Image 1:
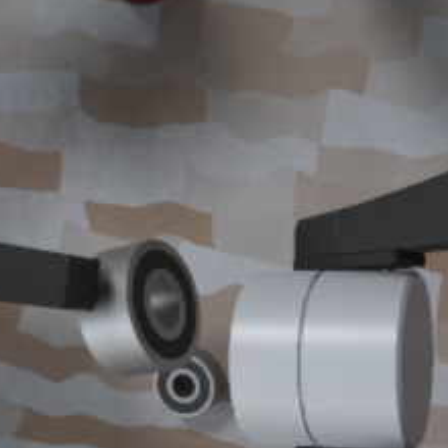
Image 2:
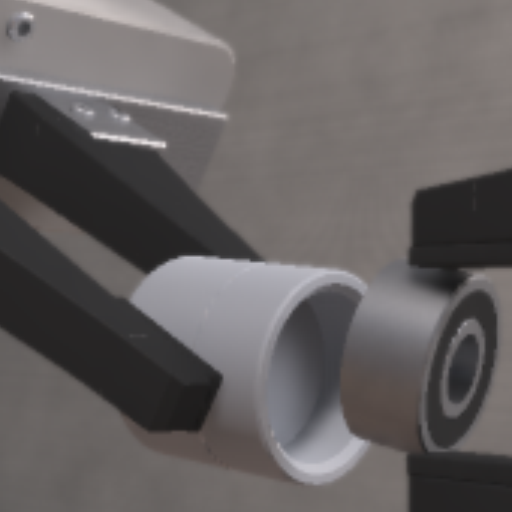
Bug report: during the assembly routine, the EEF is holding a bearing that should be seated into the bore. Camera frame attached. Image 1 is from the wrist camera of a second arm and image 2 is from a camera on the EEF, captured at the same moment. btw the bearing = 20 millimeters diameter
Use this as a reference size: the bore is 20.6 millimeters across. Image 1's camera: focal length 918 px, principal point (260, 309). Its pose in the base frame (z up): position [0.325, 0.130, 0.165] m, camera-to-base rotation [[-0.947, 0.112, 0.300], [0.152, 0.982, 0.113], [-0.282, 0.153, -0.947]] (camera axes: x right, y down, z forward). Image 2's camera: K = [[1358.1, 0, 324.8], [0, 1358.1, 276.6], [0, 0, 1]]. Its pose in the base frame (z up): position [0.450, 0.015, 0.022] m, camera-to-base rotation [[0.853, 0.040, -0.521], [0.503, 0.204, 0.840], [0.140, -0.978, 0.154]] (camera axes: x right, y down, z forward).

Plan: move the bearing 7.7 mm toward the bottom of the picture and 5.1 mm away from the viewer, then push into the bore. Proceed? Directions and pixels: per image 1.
Not yet. Swing the bearing's rear end 10° toward the top of the picture and 7° toward the viewer, pivoting on its leading end. Then make that move, and slide it straight in.
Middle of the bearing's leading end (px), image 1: (165, 304)
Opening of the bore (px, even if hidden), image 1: (259, 356)
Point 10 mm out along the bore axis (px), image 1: (199, 355)
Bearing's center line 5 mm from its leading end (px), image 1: (138, 309)
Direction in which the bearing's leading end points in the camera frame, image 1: [0.88, -0.16, -0.45]
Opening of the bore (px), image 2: (329, 378)
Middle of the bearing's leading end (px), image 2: (387, 349)
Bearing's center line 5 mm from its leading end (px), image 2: (428, 360)
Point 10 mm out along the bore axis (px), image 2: (398, 390)
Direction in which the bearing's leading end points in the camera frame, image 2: [-0.86, -0.21, 0.47]
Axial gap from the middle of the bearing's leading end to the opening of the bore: 13.4 mm
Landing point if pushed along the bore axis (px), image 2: (291, 335)
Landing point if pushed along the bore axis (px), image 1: (248, 304)
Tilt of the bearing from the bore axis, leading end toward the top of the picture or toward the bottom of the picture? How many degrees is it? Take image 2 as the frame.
Up, 6°
